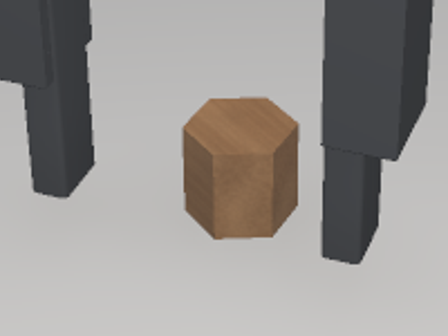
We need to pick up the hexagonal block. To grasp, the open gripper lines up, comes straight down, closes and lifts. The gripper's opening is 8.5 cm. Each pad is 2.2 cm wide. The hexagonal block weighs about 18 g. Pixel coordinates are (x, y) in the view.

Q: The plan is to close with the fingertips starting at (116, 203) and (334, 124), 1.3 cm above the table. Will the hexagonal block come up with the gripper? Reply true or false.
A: true
